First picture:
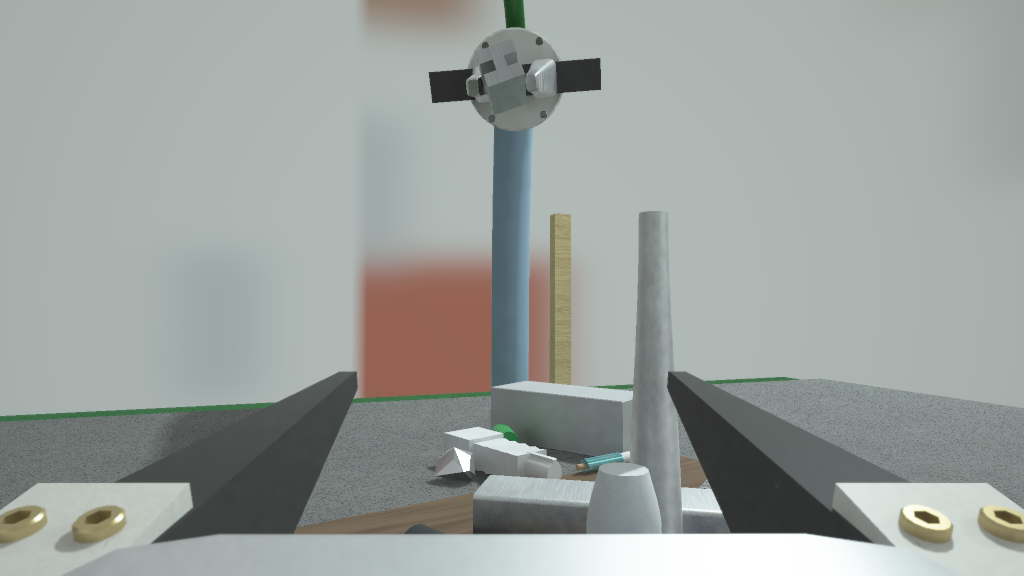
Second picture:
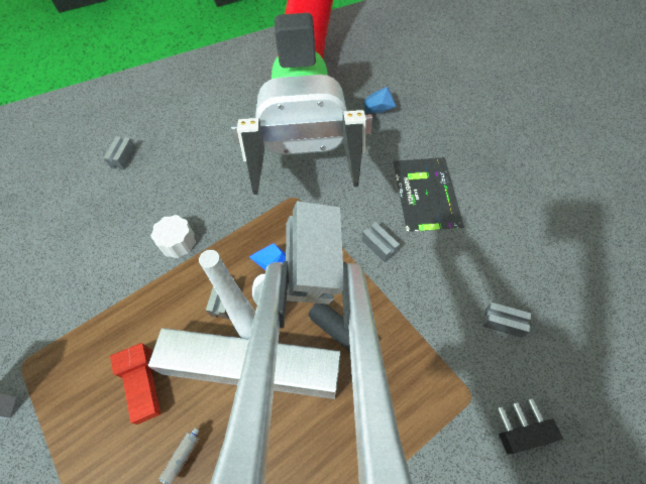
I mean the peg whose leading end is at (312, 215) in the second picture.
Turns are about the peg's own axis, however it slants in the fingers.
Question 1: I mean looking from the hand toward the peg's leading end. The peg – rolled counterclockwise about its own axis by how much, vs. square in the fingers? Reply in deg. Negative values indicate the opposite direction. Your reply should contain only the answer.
-16
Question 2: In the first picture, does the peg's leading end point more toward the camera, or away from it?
toward
